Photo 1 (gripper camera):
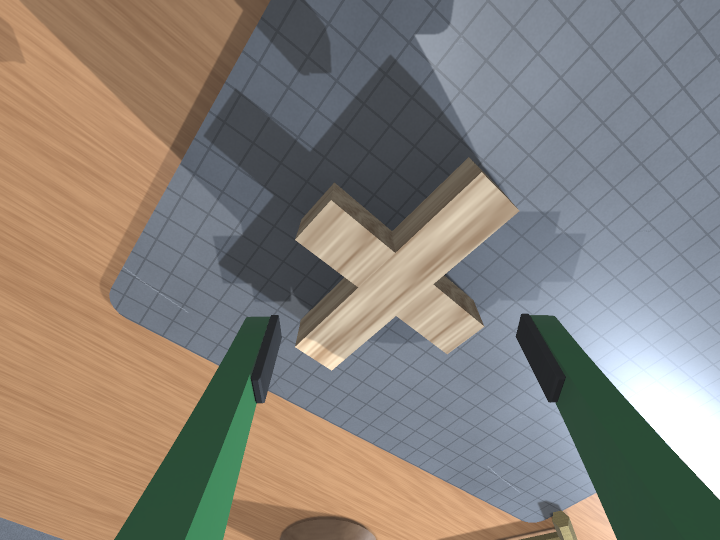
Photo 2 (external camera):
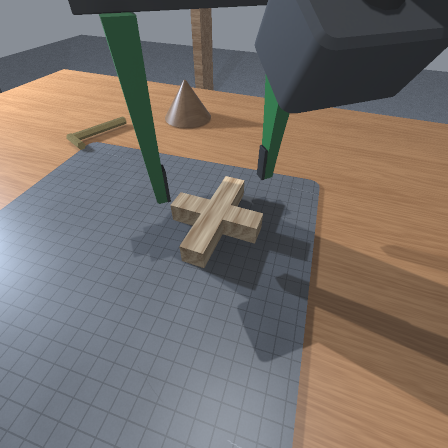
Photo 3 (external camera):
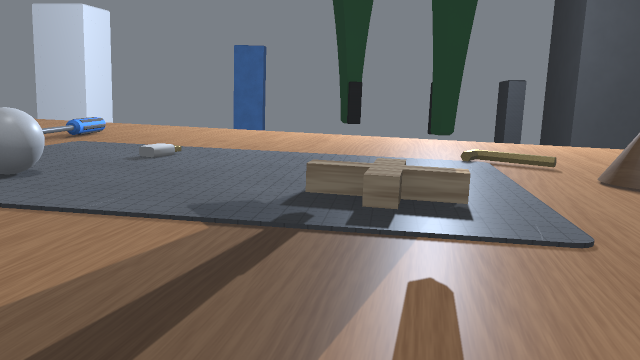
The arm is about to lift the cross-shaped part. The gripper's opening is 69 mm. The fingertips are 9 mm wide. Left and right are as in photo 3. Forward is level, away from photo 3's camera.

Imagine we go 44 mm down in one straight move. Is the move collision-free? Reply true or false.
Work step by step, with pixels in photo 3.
Path of the gripper's tip: (390, 128) to (385, 206)
Height above the table: 37 mm to -7 mm
After 38 mm, a finger hits the table at (344, 185).
Answer: false
